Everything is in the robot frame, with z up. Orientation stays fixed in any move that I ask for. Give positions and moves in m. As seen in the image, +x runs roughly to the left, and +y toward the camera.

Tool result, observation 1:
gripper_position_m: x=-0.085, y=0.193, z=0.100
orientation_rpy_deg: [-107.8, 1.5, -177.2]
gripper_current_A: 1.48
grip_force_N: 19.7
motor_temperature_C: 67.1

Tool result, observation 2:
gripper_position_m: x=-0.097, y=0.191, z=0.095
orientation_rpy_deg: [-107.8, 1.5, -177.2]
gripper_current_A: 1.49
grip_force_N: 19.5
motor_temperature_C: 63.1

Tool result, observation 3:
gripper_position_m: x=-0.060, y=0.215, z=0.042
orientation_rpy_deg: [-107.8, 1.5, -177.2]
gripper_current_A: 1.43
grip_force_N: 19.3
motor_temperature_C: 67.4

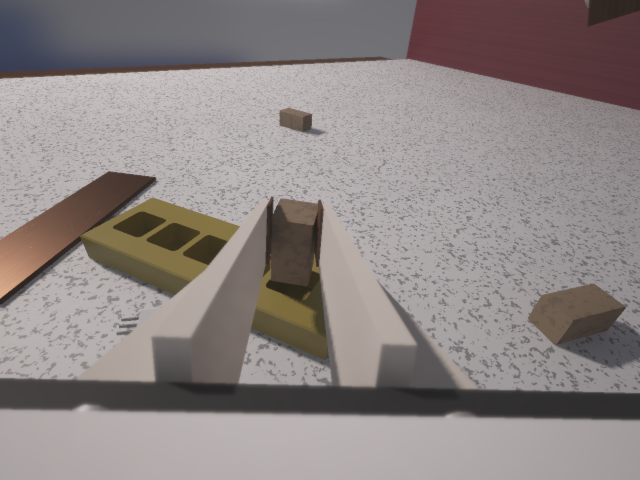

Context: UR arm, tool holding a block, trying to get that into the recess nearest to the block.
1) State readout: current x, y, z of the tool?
x=-0.060, y=0.215, z=0.042
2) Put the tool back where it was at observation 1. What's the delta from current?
x=-0.025, y=-0.022, z=0.058
